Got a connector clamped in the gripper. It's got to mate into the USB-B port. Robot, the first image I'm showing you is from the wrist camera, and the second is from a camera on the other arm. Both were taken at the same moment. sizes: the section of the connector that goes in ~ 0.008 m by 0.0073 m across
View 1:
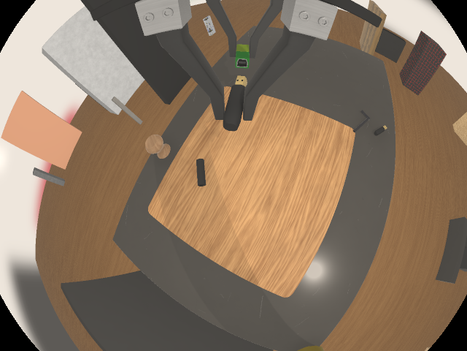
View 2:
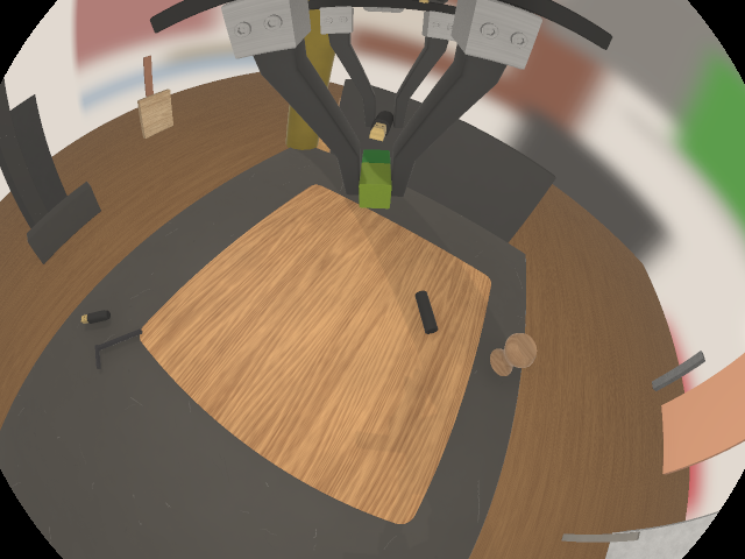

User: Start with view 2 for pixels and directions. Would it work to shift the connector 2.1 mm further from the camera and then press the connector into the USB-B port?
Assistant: No. Tilt the connector's rear end 7.6° to the left and 6.0° nearer to the camera, pivoting on its tip. Turn it 9.7° clockwise, as seen from its rear end. Then make that move, and push it straight in.
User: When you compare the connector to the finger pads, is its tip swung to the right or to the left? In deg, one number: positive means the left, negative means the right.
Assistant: 9.6
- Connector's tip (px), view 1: (241, 79)
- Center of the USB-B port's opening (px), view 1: (242, 63)
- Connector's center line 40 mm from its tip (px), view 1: (232, 119)
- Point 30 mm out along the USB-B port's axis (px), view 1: (241, 81)
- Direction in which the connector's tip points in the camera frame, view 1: [0.19, -0.95, 0.24]
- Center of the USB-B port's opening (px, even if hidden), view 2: (376, 160)
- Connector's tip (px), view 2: (377, 134)
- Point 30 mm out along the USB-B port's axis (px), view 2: (377, 136)
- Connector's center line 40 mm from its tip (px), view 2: (385, 118)
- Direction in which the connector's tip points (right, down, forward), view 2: [-0.16, 0.73, -0.66]
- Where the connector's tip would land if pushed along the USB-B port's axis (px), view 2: (376, 156)
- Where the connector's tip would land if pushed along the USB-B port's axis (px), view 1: (242, 61)
